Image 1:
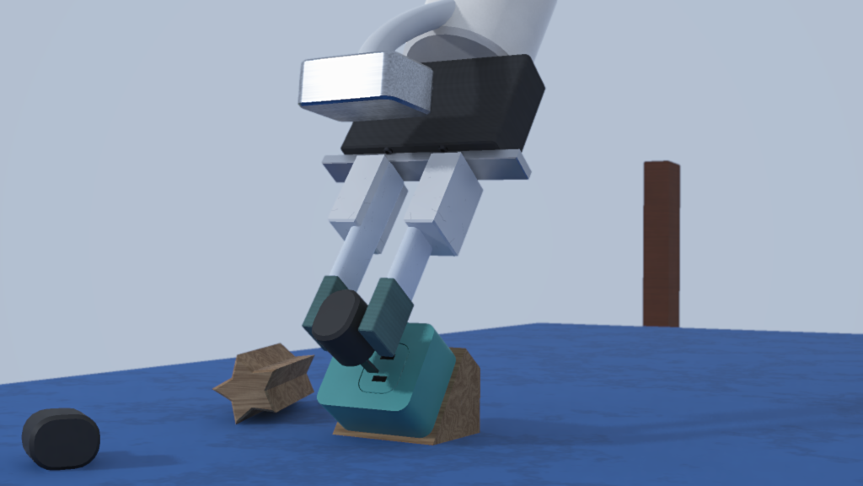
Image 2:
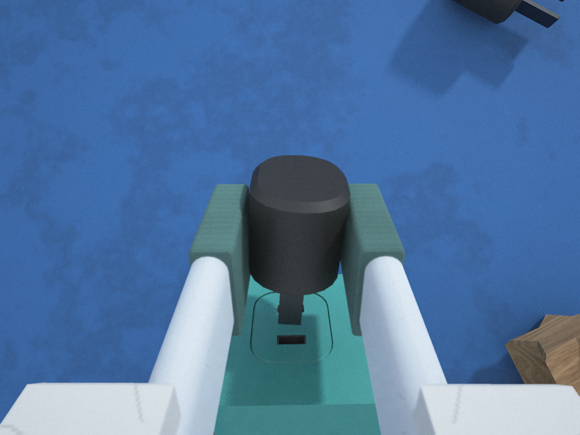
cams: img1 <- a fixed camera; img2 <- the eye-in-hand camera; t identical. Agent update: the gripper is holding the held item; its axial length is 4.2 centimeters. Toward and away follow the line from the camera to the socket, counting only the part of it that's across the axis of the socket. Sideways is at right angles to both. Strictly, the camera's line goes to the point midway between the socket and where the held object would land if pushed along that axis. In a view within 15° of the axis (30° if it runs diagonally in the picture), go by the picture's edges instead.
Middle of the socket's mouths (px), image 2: (291, 323)
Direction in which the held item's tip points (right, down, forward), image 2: [-0.06, 0.86, 0.51]
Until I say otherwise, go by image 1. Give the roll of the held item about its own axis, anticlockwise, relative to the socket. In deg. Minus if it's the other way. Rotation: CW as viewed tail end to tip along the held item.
-1
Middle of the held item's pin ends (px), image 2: (289, 307)
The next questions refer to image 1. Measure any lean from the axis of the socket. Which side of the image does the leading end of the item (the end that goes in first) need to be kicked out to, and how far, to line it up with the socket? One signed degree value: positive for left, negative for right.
2°
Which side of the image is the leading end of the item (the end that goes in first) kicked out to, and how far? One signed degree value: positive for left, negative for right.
-2°
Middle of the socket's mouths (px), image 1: (383, 367)
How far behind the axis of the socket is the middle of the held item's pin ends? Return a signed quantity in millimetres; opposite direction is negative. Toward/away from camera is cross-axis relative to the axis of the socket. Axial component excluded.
-0.3
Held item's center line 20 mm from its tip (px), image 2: (294, 251)
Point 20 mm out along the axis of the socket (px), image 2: (290, 269)
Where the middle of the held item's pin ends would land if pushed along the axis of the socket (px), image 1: (384, 367)
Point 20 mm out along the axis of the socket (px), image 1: (365, 346)
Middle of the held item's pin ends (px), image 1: (378, 361)
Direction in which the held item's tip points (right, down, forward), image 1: [0.47, 0.61, 0.64]
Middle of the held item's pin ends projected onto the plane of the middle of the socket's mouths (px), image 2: (289, 323)
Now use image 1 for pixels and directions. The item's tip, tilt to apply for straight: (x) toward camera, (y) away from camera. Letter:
y
